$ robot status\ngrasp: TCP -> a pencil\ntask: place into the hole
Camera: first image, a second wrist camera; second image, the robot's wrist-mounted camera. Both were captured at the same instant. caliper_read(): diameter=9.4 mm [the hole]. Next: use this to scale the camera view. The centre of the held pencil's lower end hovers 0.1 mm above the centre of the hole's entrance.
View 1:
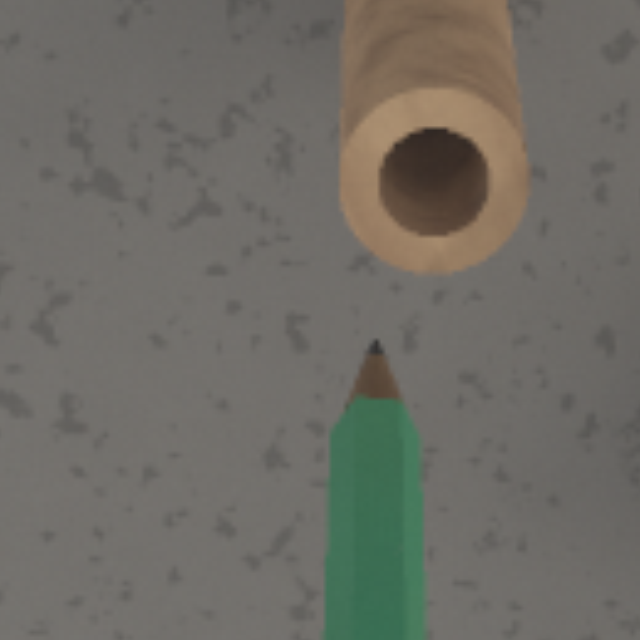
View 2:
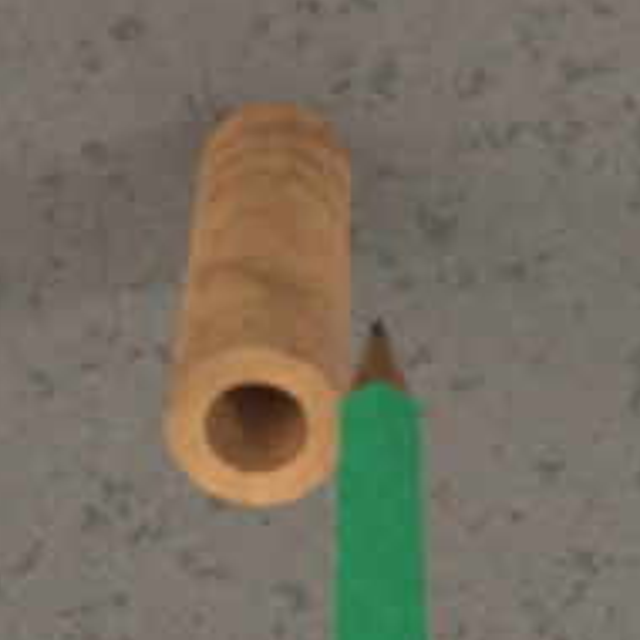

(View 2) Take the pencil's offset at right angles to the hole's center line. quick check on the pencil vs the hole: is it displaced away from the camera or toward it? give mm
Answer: toward the camera, 11.0 mm

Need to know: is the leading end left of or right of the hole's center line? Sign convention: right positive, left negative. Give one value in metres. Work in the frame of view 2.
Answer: +0.0102

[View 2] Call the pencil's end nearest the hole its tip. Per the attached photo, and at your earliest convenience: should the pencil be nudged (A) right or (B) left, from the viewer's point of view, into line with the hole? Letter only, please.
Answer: B
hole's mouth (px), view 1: [434, 183]
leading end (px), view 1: [375, 343]
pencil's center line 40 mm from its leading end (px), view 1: [375, 578]
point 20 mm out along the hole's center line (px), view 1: [438, 282]
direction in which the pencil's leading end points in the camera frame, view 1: [0.00, -0.62, 0.78]
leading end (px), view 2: [377, 322]
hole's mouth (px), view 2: [256, 428]
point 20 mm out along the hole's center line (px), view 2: [247, 550]
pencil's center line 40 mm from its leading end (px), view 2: [379, 578]
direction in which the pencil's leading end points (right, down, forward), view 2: [-0.01, -0.61, 0.80]
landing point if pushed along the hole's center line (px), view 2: [377, 321]
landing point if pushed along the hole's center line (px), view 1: [375, 342]
